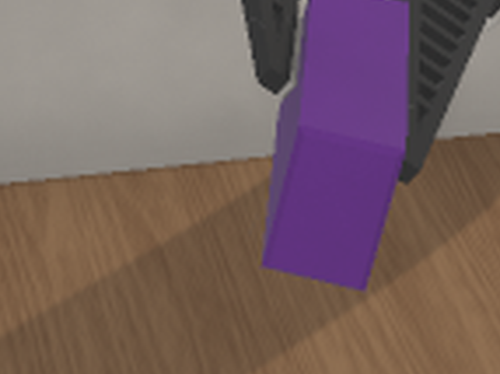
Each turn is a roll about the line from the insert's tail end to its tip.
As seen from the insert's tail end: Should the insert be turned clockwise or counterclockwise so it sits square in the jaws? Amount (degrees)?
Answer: 24° counterclockwise
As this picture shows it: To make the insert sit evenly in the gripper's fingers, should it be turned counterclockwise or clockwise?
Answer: Clockwise
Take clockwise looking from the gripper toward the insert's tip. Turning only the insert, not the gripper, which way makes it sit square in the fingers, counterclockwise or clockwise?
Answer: Counterclockwise
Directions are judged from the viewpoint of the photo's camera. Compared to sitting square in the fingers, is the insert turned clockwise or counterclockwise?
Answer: Counterclockwise
